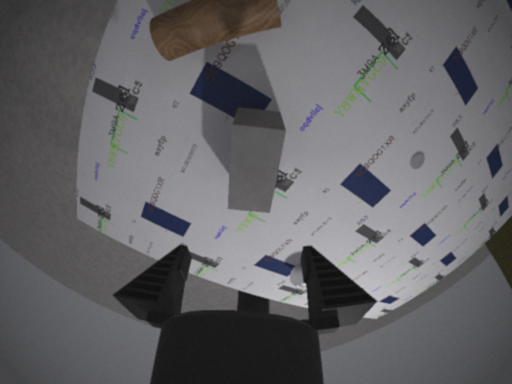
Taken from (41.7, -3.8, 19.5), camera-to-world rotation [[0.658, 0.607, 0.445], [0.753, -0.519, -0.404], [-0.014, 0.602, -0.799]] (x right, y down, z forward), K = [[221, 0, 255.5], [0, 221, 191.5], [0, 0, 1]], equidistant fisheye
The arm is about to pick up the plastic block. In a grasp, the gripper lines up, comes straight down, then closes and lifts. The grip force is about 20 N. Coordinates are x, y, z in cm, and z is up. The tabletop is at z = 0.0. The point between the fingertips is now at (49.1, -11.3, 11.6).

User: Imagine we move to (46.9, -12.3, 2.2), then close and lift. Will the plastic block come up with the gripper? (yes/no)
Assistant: no

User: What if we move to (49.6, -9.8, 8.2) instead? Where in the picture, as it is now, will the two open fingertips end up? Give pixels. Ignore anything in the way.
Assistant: (218, 208) and (315, 207)

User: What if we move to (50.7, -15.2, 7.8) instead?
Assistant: (187, 242) and (266, 244)

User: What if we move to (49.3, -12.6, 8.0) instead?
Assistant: (192, 222) and (282, 222)

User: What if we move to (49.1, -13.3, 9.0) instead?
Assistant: (181, 234) and (272, 235)
